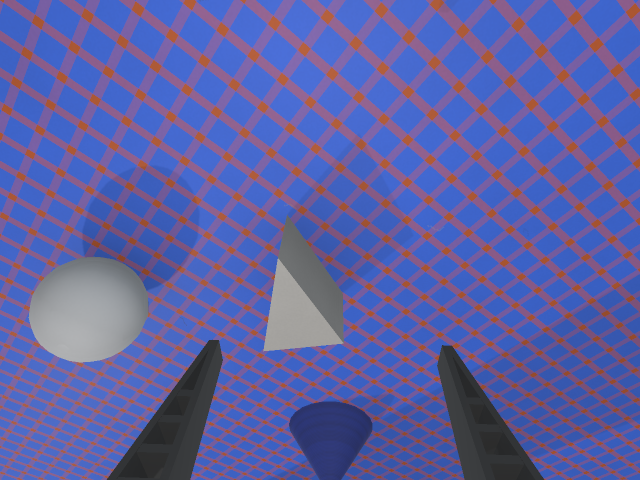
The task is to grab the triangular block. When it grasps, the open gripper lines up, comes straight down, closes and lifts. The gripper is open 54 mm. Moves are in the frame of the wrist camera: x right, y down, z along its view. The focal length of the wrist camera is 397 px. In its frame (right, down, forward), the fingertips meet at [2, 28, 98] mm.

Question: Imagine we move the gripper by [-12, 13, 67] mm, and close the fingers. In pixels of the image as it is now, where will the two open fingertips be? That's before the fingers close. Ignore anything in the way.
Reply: [232, 337] and [361, 340]

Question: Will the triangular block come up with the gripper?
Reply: No
